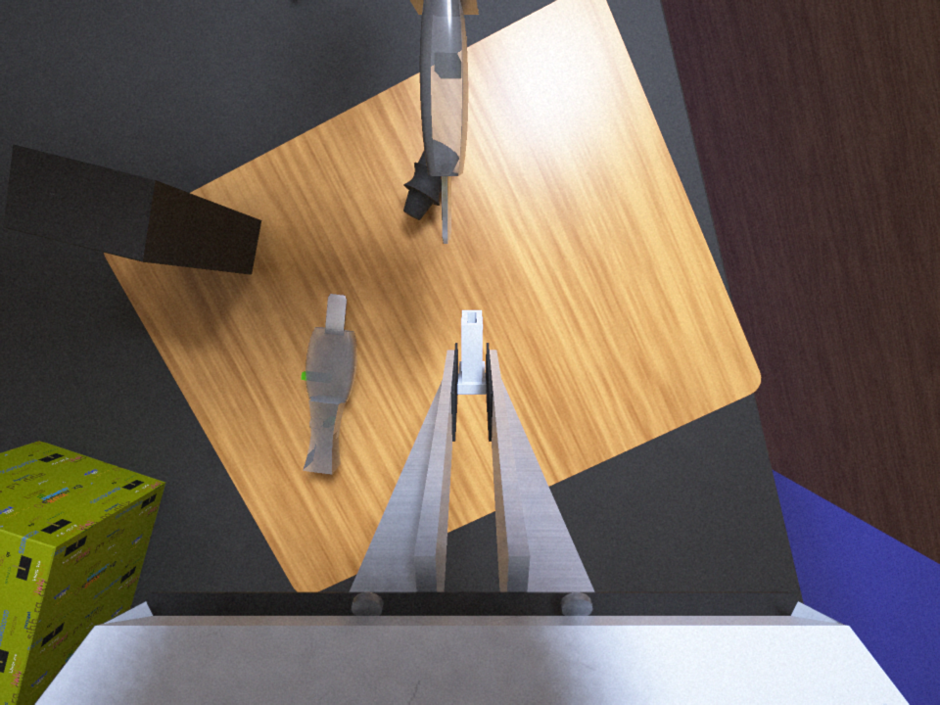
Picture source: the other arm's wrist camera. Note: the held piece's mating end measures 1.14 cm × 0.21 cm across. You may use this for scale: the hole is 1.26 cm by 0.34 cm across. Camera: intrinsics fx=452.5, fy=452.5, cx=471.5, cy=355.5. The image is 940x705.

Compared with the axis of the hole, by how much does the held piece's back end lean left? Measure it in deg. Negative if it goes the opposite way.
-1

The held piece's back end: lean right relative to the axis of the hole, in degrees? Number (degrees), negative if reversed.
1

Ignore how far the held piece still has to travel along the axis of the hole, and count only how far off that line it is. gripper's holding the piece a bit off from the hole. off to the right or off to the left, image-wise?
to the left

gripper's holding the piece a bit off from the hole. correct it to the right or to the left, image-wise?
to the right
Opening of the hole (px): (471, 317)
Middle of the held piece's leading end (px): (447, 241)
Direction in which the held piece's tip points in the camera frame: [-0.02, 0.91, 0.42]
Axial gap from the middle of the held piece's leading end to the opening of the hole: 27.4 mm
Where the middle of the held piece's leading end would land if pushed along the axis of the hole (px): (448, 317)
